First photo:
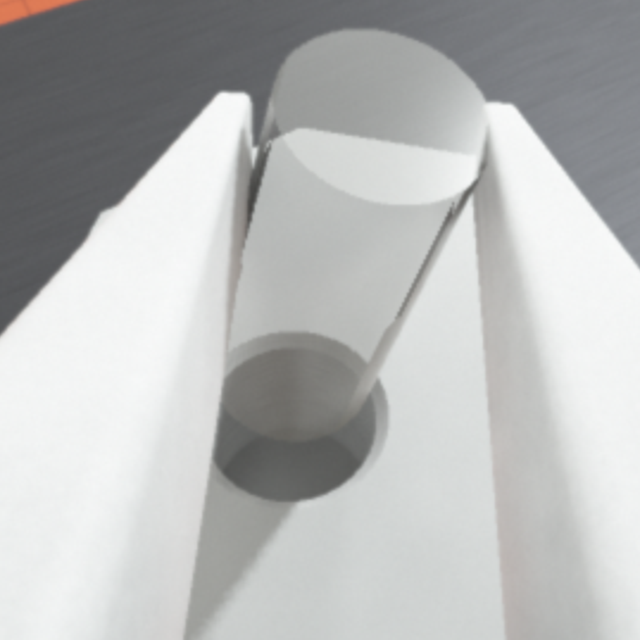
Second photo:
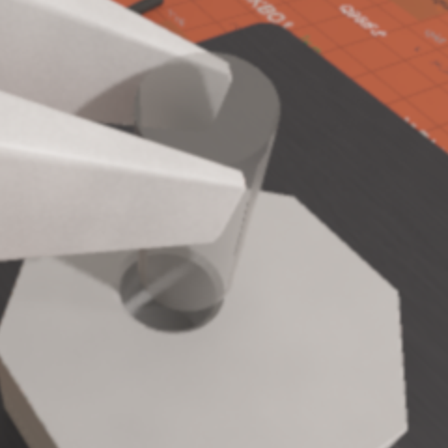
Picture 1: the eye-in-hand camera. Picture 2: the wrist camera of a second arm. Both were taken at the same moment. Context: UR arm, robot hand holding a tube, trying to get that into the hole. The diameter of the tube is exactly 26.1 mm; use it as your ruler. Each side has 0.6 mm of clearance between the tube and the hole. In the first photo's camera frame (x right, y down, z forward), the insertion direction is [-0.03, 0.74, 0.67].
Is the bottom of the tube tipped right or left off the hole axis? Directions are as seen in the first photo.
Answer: Left
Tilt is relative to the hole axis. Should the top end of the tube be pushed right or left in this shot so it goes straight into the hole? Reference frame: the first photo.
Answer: Left.
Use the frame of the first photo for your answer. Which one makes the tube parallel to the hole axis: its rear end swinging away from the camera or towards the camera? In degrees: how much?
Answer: Away, 7°
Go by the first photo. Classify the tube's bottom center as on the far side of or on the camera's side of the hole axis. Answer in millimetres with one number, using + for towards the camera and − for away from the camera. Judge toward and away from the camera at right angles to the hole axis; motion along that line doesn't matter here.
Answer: -4.0
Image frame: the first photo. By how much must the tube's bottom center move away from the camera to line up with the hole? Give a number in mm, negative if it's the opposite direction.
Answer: -4.0
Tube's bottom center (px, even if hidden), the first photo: (289, 363)
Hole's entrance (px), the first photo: (290, 413)
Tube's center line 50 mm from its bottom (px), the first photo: (361, 172)
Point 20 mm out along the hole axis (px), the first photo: (288, 340)
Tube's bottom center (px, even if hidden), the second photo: (187, 268)
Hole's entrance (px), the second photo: (168, 286)
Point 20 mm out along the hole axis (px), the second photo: (178, 238)
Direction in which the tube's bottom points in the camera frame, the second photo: [0.05, 0.40, 0.92]
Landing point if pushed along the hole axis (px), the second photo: (182, 286)
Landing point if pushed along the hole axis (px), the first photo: (290, 391)
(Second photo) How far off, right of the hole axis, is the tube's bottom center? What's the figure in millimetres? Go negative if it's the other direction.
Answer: 3.8
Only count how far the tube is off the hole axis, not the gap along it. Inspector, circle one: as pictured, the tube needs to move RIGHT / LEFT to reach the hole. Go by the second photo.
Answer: Left
